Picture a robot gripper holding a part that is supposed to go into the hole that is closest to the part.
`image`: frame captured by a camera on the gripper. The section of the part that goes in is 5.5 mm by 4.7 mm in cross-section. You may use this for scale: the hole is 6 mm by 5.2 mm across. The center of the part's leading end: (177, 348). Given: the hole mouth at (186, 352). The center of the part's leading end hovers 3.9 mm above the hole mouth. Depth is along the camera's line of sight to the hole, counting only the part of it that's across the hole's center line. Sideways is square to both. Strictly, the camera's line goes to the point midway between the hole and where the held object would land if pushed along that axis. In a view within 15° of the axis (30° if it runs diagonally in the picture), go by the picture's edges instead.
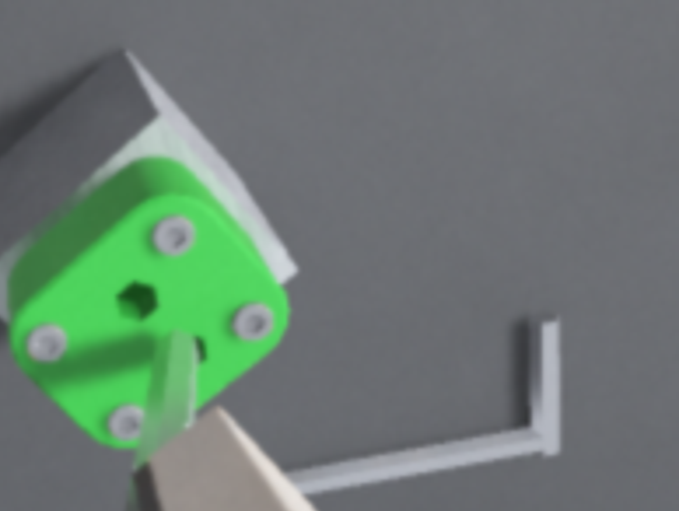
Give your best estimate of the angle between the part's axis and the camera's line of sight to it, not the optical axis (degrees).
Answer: 14
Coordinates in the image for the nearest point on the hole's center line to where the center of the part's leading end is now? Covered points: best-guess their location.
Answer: (191, 365)
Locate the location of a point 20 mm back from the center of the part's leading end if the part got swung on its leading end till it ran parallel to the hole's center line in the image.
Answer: (202, 422)
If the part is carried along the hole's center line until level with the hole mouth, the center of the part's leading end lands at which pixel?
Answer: (172, 335)
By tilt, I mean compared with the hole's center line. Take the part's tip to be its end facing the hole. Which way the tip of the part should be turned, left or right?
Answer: It should be turned to the left.
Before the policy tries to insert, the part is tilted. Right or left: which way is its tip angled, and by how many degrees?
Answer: Right, 6 degrees
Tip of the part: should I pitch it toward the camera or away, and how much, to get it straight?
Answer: Toward, 13°
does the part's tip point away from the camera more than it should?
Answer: yes
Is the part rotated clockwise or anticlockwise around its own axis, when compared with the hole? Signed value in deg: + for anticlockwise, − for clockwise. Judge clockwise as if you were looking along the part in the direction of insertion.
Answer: -1
